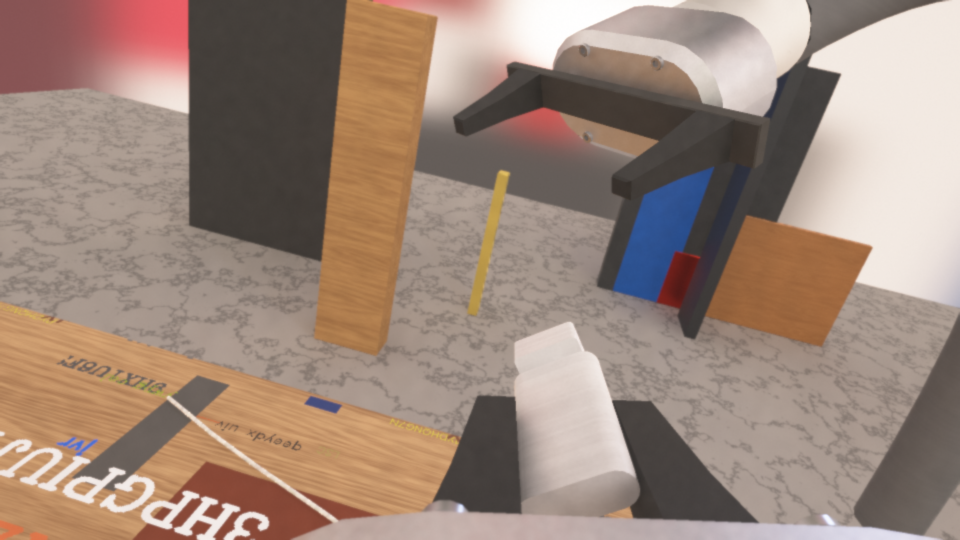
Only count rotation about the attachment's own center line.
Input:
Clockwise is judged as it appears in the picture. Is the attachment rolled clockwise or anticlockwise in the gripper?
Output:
anticlockwise

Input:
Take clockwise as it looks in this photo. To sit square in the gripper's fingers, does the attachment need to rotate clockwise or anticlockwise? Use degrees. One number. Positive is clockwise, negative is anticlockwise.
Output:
24.8

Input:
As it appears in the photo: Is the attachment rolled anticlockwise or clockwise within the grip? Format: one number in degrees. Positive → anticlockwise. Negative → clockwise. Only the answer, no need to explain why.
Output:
24.8
